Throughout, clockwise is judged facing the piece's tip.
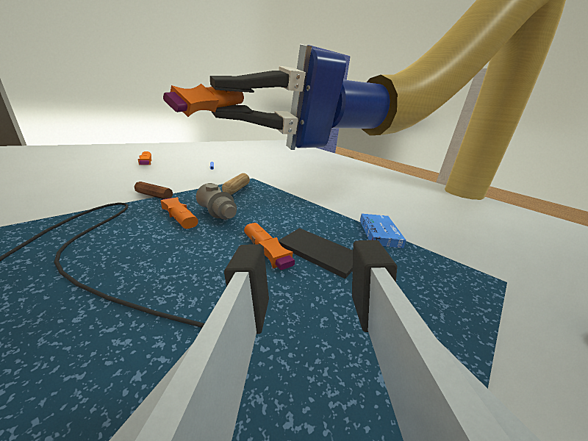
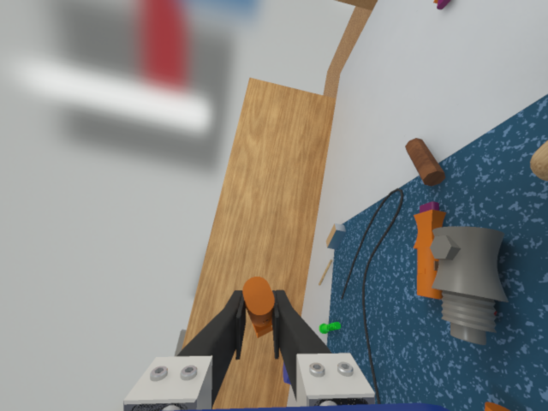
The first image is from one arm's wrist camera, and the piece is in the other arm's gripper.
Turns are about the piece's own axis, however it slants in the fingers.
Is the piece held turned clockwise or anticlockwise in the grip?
clockwise
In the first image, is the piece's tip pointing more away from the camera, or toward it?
toward
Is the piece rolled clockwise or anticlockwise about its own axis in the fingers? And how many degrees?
clockwise, 23.8°
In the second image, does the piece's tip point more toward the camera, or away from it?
away
